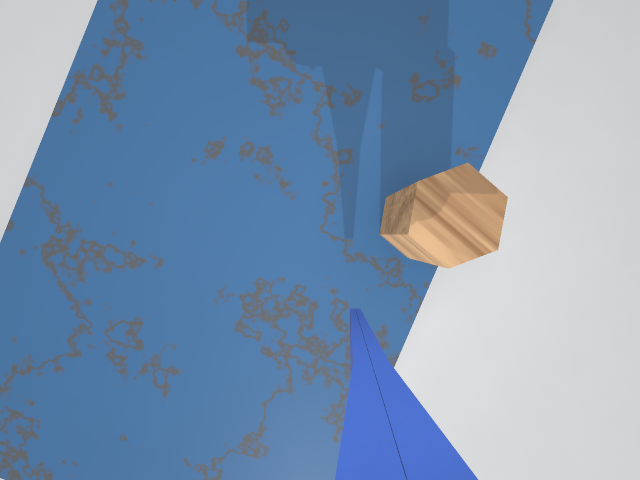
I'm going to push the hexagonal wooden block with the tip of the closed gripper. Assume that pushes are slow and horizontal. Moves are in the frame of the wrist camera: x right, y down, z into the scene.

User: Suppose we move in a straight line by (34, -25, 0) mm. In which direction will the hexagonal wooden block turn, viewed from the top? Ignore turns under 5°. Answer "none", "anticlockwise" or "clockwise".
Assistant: anticlockwise
